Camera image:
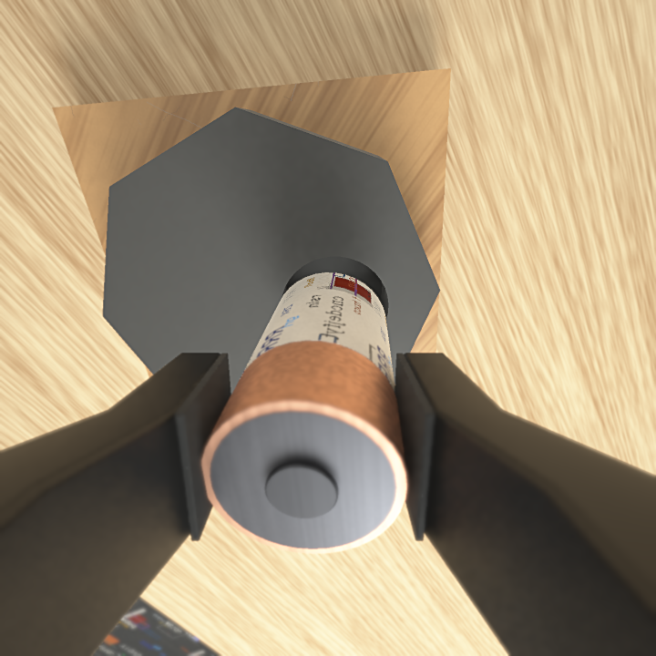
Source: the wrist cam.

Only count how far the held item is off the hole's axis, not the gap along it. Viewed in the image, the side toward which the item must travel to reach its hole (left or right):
Right
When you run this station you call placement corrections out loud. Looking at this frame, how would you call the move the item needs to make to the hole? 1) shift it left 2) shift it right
2
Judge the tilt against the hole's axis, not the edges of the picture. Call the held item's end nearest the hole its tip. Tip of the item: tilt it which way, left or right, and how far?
4° to the left
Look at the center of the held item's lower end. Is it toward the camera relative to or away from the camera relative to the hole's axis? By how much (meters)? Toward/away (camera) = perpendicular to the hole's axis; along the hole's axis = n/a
0.000 m
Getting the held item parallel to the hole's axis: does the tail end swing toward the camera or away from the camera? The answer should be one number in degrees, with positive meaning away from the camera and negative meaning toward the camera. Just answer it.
2
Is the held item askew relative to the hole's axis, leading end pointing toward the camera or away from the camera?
away
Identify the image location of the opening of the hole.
x=334, y=308
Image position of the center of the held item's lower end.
x=330, y=325
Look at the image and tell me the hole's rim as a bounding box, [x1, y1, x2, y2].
[281, 256, 388, 354]
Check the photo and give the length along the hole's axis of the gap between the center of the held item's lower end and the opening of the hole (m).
0.013 m
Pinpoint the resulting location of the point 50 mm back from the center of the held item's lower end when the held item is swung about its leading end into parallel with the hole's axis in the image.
x=331, y=447
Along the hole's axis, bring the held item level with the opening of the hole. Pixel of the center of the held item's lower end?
x=330, y=307
